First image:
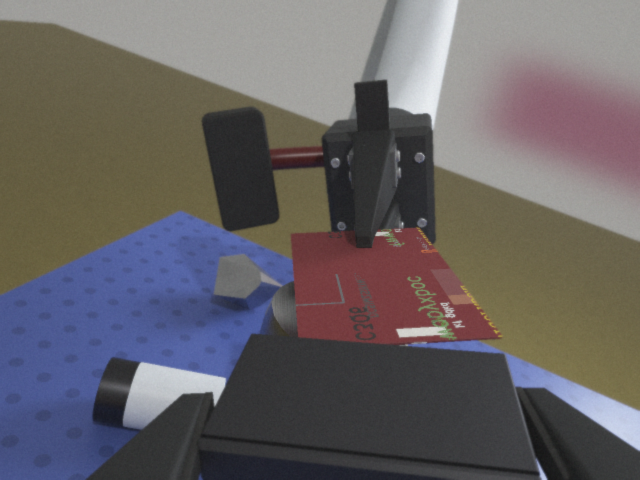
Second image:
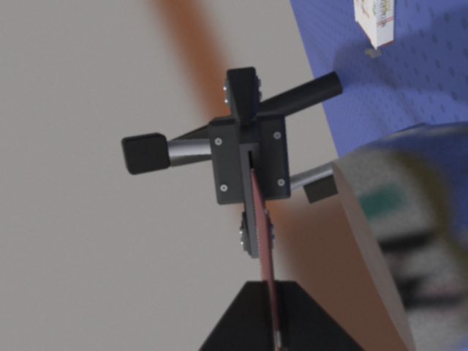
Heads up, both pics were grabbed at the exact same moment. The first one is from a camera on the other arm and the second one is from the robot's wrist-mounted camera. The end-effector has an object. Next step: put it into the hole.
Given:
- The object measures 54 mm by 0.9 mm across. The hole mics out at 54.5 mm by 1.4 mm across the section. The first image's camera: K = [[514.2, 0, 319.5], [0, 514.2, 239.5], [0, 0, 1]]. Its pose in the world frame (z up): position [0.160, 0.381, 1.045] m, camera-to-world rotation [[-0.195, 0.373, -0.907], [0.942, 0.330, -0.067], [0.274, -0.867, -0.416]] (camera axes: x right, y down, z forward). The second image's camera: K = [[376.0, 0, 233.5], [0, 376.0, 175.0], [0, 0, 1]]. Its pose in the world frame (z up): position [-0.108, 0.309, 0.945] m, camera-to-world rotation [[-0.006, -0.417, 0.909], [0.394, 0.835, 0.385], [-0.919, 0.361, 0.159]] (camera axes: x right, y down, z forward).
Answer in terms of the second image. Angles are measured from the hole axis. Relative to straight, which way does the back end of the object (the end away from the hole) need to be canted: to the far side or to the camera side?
Far side
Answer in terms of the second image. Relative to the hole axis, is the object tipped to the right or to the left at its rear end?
right
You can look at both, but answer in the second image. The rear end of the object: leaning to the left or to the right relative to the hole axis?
right
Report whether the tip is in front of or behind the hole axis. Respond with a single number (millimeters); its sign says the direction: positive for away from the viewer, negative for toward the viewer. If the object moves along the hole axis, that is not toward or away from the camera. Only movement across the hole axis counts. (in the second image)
+7
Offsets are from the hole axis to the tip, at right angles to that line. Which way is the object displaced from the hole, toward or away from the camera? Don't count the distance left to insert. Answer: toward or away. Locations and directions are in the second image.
away
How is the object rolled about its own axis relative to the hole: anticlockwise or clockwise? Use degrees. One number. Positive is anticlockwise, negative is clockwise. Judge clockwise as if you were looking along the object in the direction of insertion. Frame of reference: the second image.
-0.5
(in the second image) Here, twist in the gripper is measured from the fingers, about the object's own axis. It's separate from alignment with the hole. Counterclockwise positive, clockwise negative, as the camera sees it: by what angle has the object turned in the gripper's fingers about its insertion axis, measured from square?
5.2°
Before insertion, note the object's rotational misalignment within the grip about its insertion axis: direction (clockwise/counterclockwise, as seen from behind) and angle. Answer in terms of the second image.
Counterclockwise, 5.2°
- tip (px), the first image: (402, 343)
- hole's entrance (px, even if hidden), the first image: (373, 358)
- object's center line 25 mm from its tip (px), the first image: (383, 299)
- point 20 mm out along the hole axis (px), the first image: (377, 316)
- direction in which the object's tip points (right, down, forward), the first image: [0.08, 0.36, -0.93]
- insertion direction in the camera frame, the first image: [-0.16, 0.39, -0.91]
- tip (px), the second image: (257, 224)
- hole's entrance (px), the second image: (255, 204)
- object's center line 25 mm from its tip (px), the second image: (260, 241)
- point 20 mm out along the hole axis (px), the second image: (257, 224)
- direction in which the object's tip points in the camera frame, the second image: [0.00, -0.15, 0.99]
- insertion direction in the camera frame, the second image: [0.01, -0.38, 0.92]
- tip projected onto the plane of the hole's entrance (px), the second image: (256, 217)
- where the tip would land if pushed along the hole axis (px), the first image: (401, 360)
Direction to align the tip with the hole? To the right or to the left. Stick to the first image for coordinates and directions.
left
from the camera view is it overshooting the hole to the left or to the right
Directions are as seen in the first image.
to the right
